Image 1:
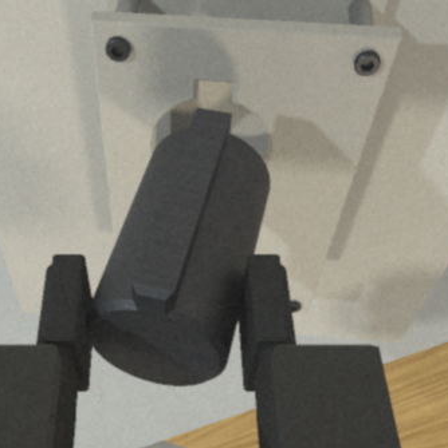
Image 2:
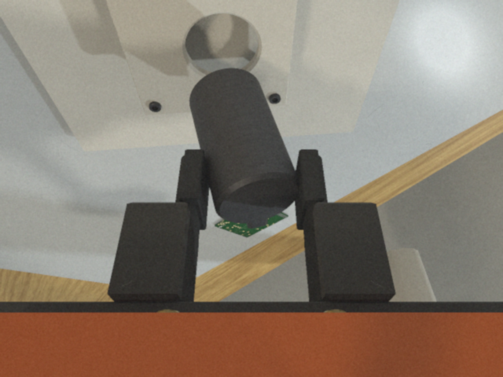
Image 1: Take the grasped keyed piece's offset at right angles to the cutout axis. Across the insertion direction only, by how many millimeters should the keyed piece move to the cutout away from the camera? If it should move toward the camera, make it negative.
+7 mm
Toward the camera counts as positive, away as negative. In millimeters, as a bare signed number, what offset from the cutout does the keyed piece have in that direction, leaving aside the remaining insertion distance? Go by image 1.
7
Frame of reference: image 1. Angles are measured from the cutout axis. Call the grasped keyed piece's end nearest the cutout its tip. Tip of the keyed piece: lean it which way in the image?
Left
